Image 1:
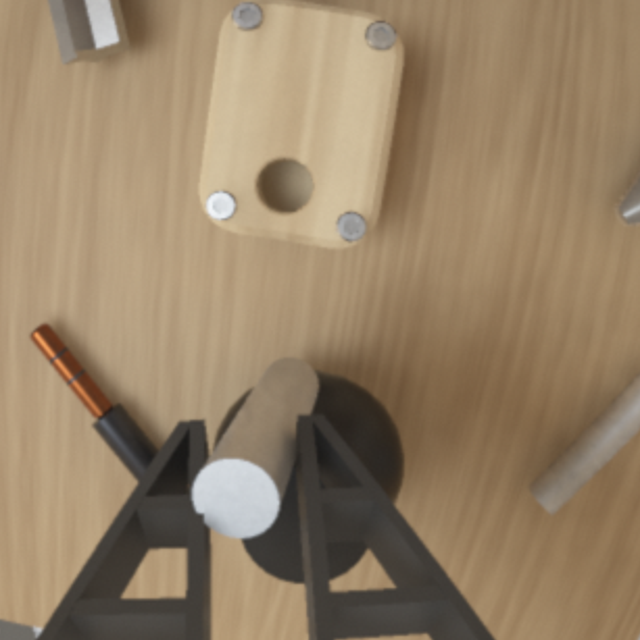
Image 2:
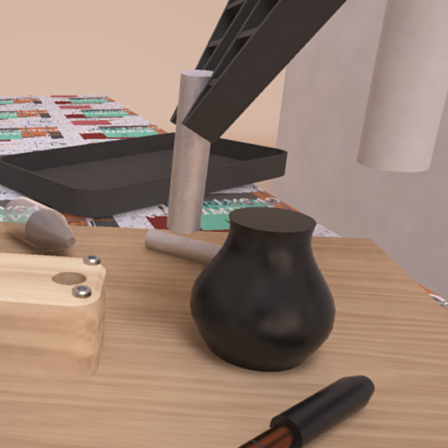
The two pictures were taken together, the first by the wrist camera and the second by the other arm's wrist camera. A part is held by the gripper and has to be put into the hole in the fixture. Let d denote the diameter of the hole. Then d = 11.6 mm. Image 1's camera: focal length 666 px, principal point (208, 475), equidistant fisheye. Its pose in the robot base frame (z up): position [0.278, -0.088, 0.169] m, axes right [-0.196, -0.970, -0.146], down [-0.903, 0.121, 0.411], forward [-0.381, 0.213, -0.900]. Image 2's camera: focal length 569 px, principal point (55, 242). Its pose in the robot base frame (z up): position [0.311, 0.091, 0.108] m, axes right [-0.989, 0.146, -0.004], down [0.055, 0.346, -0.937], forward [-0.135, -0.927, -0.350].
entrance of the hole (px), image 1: (284, 185)
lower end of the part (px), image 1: (290, 384)
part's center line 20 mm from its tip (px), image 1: (273, 419)
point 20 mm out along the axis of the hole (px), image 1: (280, 184)
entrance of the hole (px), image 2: (69, 277)
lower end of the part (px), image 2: (183, 226)
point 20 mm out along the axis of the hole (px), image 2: (69, 221)
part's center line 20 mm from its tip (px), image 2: (189, 168)
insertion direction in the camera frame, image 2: [0.00, 0.94, 0.35]
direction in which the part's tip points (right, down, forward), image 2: [0.00, 0.90, 0.45]
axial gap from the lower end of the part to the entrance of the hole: 17.8 mm
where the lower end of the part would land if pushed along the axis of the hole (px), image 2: (179, 276)
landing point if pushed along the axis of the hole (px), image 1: (292, 361)
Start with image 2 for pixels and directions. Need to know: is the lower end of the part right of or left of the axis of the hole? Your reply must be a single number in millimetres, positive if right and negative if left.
37.2
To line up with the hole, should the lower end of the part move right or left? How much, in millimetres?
37.2 mm left
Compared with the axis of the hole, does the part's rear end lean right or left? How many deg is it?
1 deg right
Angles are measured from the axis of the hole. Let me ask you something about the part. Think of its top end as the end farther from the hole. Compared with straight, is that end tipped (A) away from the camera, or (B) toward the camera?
B
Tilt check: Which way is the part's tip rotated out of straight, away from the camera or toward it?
The tip is rotated 6° away from the camera.
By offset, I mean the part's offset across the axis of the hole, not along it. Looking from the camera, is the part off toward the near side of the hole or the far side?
Far side
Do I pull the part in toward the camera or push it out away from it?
Pull it in toward the camera, 5.5 mm.
